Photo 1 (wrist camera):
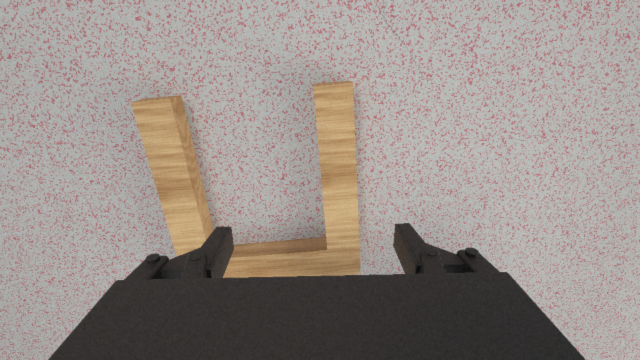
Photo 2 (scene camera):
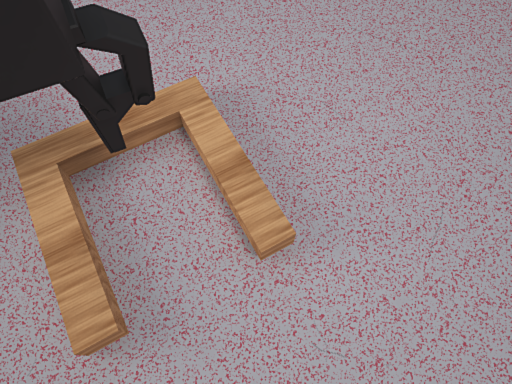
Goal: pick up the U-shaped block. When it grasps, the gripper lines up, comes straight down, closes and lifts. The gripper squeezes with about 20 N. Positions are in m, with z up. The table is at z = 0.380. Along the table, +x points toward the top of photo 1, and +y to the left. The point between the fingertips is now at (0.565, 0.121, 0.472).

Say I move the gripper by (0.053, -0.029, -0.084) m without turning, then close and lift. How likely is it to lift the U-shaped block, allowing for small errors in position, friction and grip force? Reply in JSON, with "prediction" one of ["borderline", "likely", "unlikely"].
{"prediction": "likely"}
